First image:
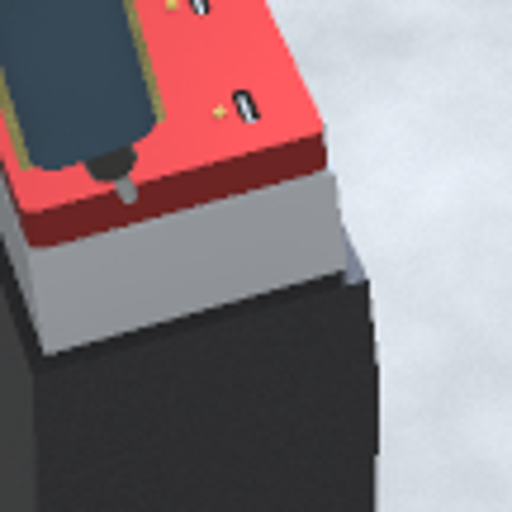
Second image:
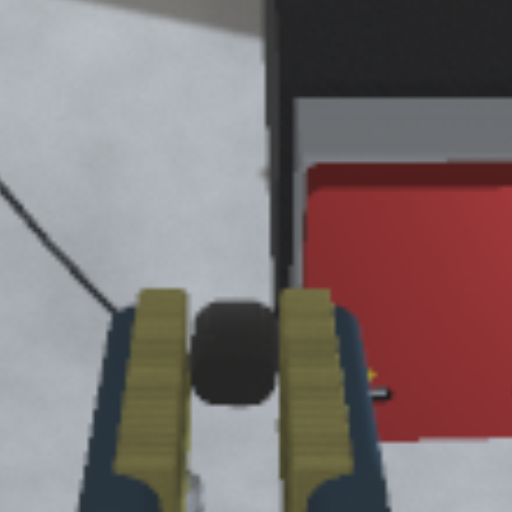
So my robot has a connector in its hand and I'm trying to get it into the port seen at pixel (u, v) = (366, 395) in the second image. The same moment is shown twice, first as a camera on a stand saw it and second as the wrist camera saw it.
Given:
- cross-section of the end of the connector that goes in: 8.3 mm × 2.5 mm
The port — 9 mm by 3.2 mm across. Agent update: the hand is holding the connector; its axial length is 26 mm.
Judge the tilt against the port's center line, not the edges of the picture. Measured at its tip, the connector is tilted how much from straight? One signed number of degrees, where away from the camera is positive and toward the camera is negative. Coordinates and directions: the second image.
+14°

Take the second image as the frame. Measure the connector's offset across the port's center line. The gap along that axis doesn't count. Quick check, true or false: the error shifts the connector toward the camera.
True

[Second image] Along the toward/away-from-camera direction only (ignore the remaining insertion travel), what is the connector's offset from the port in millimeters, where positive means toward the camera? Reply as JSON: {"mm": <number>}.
{"mm": 26.3}

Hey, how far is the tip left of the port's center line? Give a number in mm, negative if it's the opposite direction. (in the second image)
19.2

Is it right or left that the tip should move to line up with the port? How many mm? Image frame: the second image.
right, 19.2 mm
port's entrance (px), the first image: (245, 106)
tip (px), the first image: (125, 186)
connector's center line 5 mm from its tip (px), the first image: (114, 165)
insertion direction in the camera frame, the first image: [0.07, 0.84, 0.53]
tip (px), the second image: (236, 308)
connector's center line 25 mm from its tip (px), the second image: (233, 376)
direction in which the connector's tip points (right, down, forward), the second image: [0.02, -0.18, 0.98]
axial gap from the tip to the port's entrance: 9.3 mm
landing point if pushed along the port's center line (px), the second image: (236, 273)
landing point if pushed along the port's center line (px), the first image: (132, 231)
